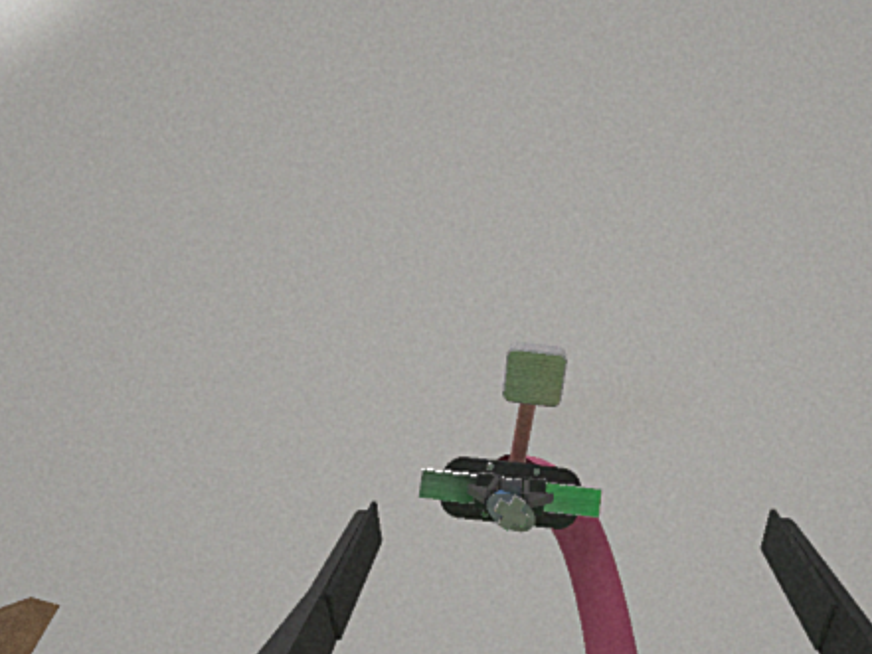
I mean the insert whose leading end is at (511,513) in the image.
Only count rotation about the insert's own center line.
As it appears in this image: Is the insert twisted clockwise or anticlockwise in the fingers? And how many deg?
clockwise, 25°

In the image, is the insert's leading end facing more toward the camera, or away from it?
toward
